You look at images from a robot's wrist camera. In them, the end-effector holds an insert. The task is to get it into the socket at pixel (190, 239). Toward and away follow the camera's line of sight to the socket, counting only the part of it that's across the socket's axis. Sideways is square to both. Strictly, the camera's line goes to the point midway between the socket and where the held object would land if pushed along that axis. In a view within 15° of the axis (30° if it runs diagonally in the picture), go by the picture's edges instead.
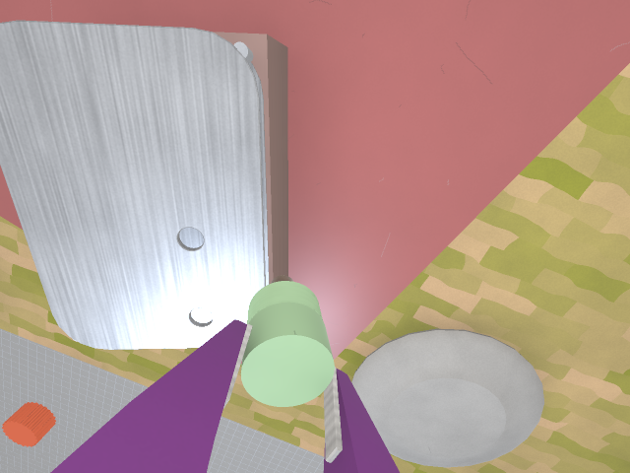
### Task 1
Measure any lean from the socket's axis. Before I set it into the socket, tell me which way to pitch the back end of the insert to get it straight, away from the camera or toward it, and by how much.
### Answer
Away from the camera by 2°
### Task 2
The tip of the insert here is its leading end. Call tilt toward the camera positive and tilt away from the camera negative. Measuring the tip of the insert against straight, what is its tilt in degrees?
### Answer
-2°
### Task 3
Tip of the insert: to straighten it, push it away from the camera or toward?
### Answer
Toward
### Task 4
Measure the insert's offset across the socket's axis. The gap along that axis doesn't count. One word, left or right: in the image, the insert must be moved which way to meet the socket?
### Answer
left
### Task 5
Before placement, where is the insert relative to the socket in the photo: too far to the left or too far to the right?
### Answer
It's too far to the right.
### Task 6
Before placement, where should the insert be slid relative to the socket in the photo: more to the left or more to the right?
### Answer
It should be slid more to the left.
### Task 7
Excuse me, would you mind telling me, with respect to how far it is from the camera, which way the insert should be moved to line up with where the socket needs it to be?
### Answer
Nearer the camera
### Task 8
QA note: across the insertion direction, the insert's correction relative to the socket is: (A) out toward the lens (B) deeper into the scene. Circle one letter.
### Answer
A
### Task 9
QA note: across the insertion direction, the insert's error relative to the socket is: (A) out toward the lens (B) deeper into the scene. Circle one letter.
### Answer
B
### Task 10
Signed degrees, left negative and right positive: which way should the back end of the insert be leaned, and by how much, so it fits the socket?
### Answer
-3°
